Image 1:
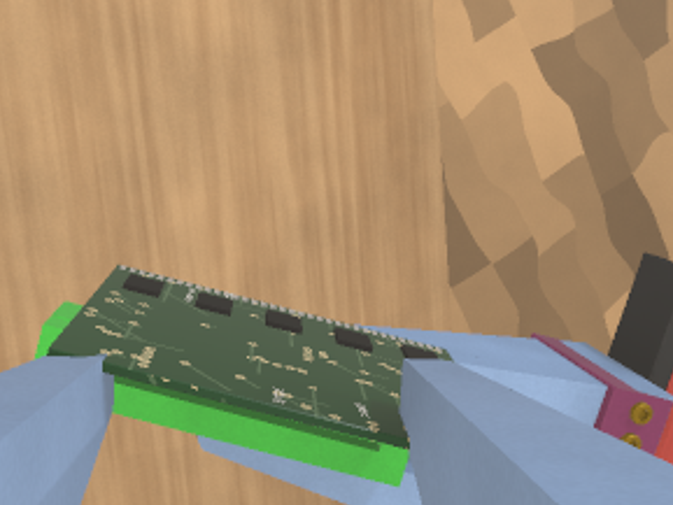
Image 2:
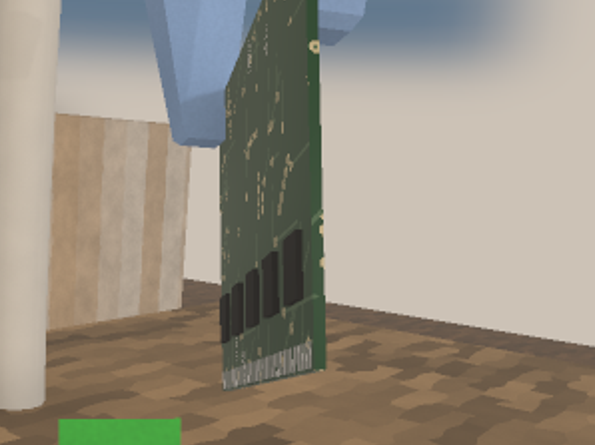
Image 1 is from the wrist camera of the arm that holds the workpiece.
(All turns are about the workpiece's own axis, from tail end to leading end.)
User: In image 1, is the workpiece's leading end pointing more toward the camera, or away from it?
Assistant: Away
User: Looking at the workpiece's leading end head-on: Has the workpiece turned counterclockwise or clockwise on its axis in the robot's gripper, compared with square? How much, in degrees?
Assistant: Counterclockwise, 13°
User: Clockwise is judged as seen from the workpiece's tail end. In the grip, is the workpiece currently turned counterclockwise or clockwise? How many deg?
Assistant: Clockwise, 13°
